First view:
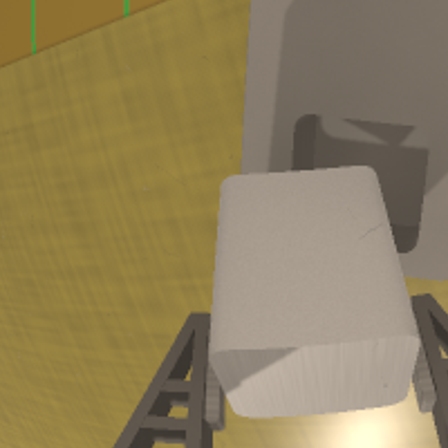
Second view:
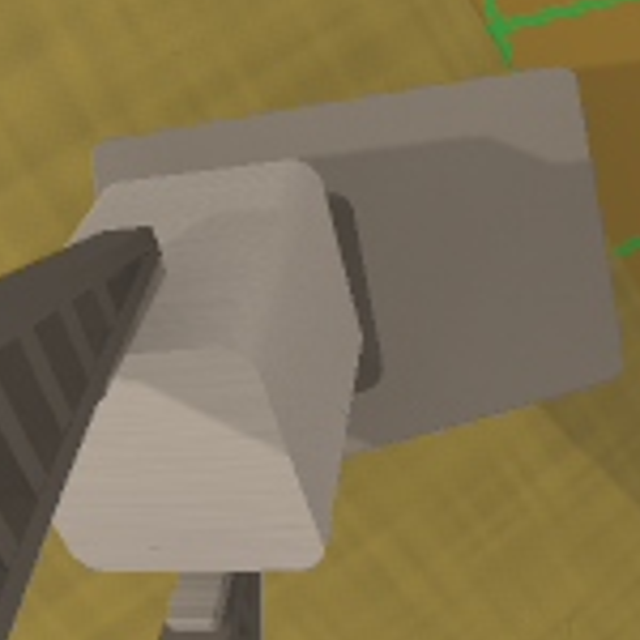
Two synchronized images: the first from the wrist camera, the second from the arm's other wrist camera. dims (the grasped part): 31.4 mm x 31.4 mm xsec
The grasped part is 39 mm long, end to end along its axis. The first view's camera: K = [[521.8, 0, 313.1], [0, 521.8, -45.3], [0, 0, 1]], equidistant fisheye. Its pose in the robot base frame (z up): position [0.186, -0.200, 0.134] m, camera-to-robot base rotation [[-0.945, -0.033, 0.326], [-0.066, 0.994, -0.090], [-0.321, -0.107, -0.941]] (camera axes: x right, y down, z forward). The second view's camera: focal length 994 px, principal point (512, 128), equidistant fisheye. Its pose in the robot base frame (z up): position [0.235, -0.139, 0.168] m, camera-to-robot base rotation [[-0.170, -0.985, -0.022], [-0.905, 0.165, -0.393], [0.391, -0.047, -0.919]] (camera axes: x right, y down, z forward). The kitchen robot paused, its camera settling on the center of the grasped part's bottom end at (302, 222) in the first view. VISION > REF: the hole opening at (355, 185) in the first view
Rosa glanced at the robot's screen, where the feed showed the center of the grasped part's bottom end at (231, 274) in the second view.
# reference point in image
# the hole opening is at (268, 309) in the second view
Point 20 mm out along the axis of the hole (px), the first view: (330, 216)
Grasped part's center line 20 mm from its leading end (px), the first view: (309, 297)
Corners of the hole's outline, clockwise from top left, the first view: (295, 111), (431, 127), (416, 255), (287, 233)
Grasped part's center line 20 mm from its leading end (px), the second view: (194, 364)
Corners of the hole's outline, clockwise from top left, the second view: (144, 225), (349, 187), (387, 385), (189, 432)
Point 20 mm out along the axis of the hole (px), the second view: (292, 329)
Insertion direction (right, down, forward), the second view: [-0.39, 0.05, 0.92]
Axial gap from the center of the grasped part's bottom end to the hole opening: 12.9 mm
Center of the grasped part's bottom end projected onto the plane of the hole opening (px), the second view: (221, 265)
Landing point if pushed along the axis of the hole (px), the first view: (321, 202)
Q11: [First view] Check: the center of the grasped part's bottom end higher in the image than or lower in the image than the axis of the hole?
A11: Lower
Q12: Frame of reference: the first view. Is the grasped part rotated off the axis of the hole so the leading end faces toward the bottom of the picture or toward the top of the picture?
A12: Up
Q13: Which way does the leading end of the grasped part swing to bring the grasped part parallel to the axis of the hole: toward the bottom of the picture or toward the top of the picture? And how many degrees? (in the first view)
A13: 26 degrees down
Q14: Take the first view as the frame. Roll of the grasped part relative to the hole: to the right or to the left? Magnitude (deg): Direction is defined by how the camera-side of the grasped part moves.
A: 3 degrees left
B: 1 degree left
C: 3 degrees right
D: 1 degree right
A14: A
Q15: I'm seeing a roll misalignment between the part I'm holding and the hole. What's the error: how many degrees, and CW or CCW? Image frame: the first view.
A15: 3° CCW
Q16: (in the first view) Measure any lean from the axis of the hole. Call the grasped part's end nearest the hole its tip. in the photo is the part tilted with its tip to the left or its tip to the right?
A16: left
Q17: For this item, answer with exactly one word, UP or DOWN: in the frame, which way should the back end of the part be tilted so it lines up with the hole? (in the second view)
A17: UP
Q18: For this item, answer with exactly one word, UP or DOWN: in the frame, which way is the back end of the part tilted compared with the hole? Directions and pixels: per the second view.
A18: DOWN
